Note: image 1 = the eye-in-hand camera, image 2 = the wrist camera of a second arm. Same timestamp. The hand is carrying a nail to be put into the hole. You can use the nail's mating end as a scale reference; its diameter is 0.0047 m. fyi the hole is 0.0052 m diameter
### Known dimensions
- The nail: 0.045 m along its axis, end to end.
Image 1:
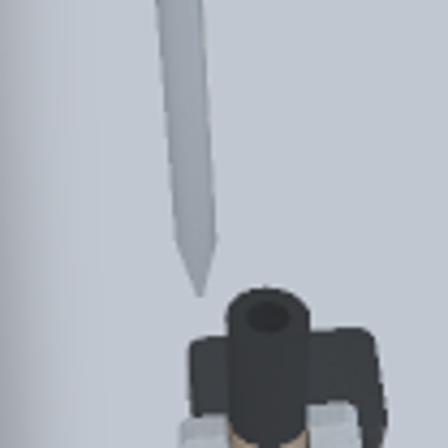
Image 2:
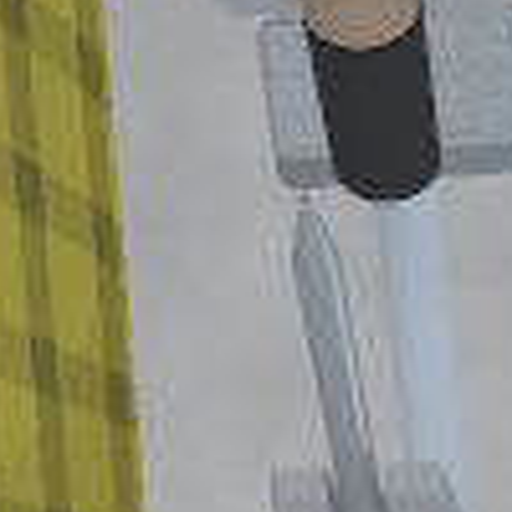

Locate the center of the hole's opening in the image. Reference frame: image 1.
[268, 317]
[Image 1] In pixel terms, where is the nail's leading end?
[200, 296]
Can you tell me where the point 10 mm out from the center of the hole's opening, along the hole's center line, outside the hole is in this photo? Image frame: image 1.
[267, 247]
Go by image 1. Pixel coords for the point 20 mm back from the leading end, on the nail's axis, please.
[188, 128]
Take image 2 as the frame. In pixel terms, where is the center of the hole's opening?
[386, 158]
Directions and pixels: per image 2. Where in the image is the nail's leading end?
[304, 194]
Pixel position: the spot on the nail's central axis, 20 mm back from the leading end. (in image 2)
[335, 362]
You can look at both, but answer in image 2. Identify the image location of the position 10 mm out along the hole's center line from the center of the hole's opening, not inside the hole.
[399, 236]
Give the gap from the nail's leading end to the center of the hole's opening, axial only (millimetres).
0.8
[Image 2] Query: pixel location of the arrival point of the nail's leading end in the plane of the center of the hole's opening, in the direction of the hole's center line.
[302, 187]
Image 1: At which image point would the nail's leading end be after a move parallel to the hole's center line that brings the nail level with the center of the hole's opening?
[200, 301]
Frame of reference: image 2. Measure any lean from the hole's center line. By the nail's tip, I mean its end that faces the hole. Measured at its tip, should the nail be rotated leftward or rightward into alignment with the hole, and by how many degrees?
Leftward, 2°
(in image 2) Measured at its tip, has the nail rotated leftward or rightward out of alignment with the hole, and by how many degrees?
Rightward, 2°
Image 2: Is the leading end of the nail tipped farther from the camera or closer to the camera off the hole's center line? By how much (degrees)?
9° farther
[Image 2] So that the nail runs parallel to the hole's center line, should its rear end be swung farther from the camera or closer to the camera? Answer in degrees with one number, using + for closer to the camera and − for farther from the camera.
-9
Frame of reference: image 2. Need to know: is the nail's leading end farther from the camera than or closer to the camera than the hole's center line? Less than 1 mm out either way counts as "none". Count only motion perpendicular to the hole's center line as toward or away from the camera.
closer
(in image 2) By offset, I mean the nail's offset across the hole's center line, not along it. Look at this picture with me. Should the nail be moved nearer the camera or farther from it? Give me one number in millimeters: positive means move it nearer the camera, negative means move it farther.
-1.7 mm
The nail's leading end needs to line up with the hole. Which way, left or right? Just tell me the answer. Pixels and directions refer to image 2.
right
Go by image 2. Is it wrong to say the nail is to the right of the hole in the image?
Yes
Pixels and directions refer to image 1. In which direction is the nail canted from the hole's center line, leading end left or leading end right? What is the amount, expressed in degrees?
1° right
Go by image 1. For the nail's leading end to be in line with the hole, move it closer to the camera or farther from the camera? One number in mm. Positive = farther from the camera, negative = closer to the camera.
-2.6
